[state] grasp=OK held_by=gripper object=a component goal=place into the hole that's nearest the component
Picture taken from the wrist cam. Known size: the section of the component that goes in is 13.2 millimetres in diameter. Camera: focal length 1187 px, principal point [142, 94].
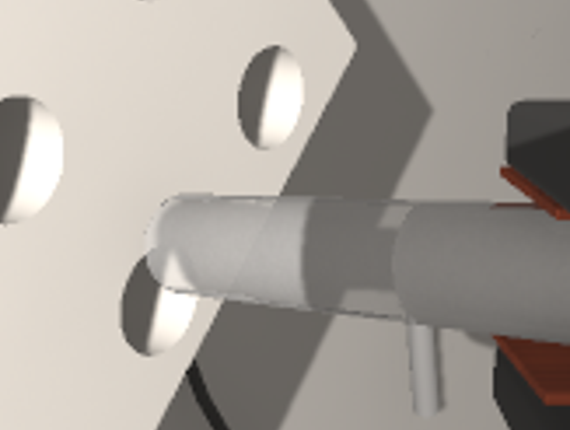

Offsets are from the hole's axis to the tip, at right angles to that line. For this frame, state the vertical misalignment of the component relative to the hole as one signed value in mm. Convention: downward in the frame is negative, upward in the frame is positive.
+8 mm

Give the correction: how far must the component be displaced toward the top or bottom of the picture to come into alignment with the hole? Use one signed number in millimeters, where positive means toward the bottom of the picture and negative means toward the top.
+8 mm

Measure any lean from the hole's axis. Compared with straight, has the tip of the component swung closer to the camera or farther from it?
farther

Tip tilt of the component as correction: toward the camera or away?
As correction, the tip should be tilted 10° toward the camera.

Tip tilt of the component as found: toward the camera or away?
As found, the tip is tilted 10° away from the camera.

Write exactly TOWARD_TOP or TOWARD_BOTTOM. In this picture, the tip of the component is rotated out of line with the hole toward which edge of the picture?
TOWARD_BOTTOM

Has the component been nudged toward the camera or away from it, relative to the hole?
Toward it

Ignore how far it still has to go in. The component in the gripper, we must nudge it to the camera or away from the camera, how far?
Away from the camera, 3 mm.

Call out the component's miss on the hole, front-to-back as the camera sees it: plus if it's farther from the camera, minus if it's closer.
-3 mm
